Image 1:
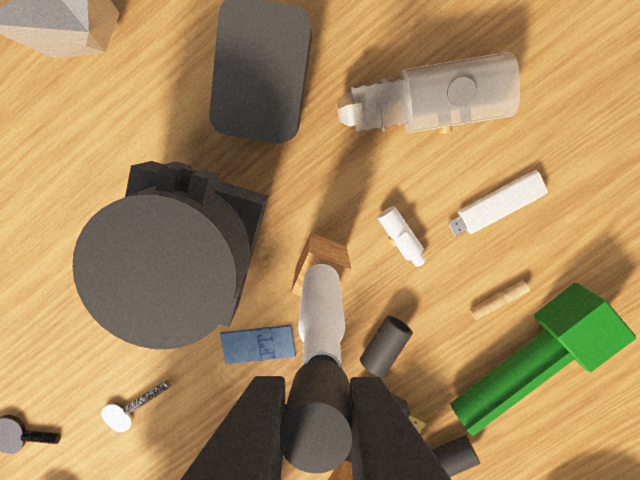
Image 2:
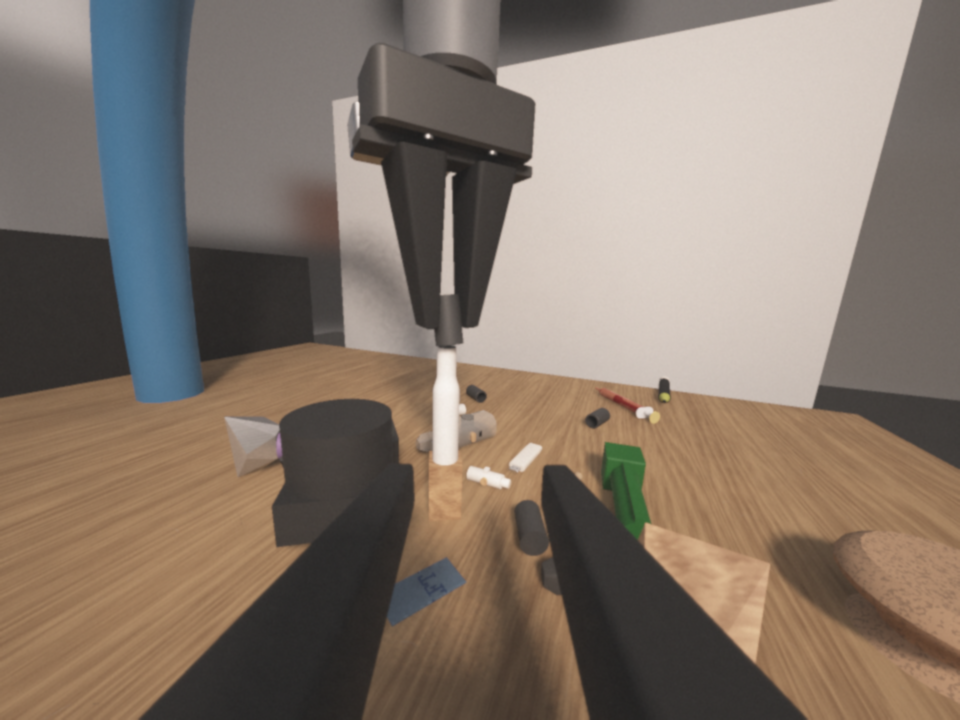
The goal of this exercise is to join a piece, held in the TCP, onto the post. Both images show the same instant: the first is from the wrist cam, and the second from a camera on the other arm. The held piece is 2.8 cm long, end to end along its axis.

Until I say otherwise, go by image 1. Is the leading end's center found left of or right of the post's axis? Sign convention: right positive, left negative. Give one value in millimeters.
-0.4
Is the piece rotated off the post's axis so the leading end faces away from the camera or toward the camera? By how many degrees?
11 degrees away
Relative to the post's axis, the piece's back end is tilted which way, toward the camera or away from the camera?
toward
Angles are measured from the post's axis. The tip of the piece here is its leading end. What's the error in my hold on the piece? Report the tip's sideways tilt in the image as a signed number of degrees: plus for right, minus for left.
3°
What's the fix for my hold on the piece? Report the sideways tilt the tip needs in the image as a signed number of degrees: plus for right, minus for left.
-3°
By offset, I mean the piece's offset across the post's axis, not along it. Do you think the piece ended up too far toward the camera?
No
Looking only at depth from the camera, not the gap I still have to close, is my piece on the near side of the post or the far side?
It's on the far side.
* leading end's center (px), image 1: (320, 387)
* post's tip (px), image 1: (322, 369)
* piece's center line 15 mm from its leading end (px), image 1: (318, 411)
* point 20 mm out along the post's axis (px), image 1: (322, 413)
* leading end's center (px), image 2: (449, 344)
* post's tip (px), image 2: (447, 346)
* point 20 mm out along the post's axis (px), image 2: (447, 312)
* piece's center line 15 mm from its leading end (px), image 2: (447, 318)
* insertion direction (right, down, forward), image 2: [-0.04, 0.97, 0.22]
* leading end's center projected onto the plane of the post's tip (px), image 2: (449, 348)
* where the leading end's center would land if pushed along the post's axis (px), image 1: (320, 383)
